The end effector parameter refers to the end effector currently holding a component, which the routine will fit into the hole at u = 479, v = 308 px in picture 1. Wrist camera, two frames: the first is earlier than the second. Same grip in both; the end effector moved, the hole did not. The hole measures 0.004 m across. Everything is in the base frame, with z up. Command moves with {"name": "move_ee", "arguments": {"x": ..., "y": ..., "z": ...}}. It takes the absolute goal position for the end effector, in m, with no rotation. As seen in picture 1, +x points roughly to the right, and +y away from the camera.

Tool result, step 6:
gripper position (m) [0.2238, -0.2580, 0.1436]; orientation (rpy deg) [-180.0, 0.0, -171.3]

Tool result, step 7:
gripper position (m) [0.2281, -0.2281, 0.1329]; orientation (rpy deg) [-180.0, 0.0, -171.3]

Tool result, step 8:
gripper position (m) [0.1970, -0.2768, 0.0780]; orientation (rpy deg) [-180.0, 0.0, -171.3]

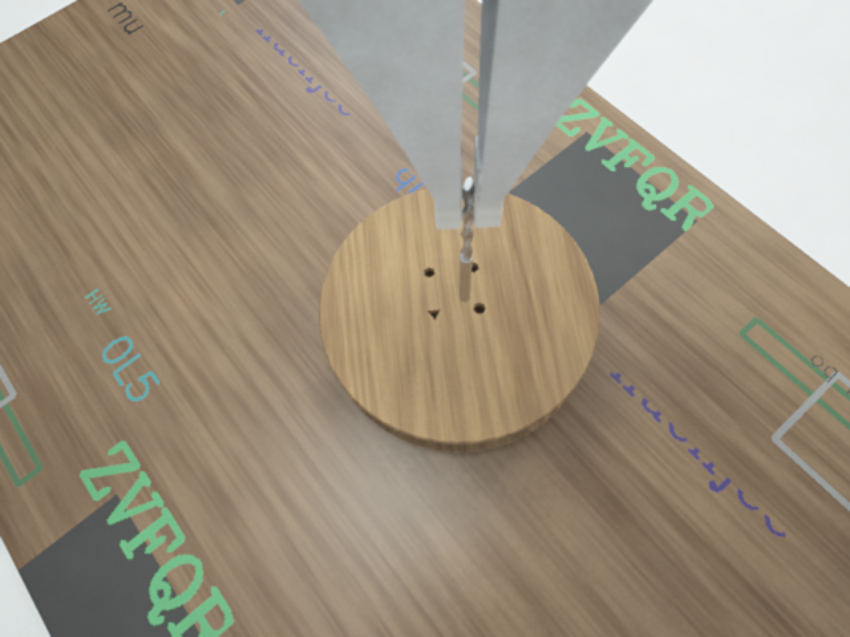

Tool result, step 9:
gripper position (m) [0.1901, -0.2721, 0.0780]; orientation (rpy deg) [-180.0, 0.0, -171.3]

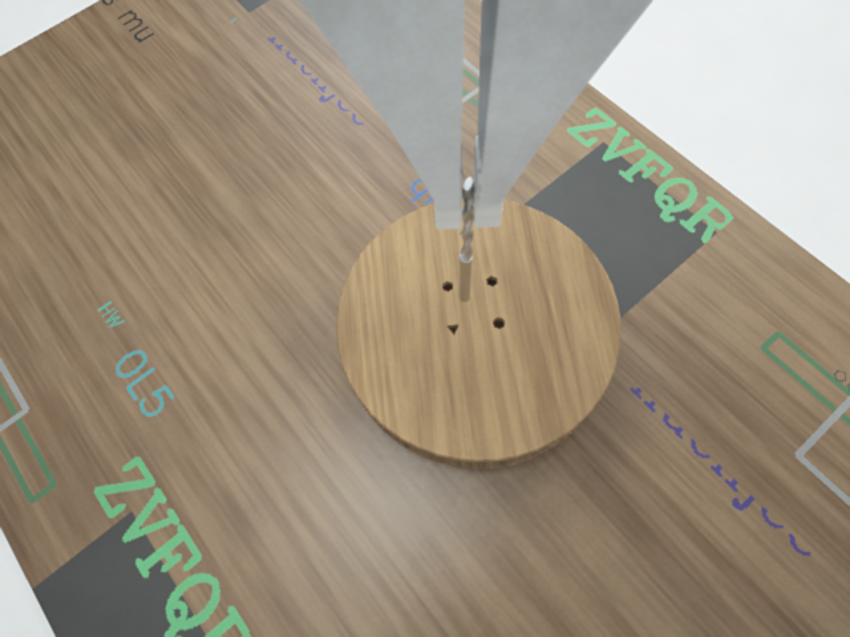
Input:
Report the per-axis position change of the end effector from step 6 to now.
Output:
[-0.0337, -0.0141, -0.0656]
